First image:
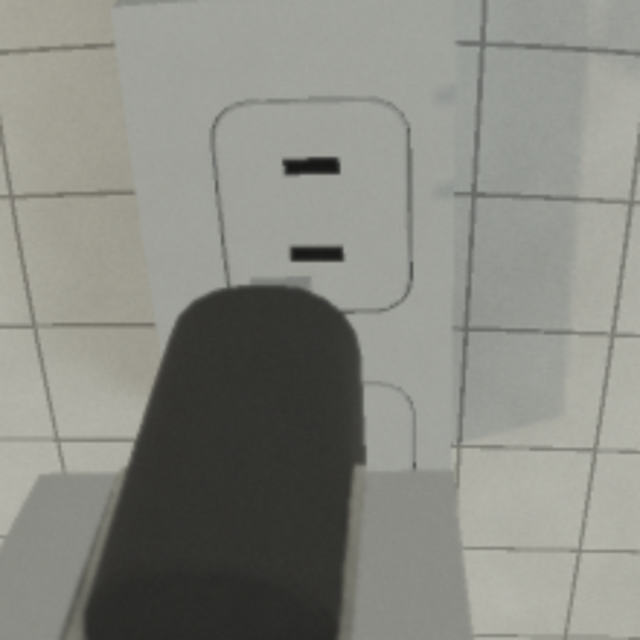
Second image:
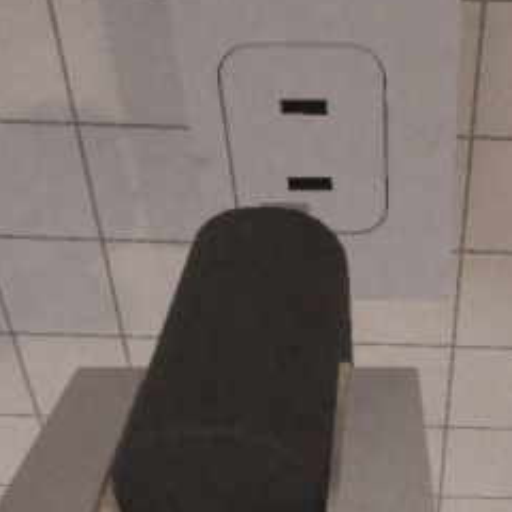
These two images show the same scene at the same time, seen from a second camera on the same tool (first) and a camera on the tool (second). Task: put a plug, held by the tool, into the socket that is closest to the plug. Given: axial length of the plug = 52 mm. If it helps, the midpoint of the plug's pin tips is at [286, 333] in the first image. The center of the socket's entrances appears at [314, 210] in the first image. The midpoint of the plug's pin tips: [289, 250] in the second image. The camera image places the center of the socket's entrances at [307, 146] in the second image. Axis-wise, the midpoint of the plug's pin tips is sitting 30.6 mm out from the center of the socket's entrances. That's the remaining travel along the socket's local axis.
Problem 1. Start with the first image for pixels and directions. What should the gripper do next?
It's lined up and straight, so slide it straight in.

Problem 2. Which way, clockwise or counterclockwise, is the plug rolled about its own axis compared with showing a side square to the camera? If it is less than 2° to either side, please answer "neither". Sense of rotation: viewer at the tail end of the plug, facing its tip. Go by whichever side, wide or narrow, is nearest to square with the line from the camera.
Counterclockwise
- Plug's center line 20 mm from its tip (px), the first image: [266, 447]
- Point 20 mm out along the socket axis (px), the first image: [298, 286]
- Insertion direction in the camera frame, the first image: [0.00, -0.68, 0.74]
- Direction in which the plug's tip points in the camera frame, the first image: [-0.01, -0.68, 0.74]
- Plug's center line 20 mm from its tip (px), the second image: [271, 341]
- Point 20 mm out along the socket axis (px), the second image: [295, 209]
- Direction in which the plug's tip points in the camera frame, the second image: [0.01, -0.67, 0.74]
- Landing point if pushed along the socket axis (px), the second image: [308, 147]
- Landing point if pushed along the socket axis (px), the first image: [311, 209]
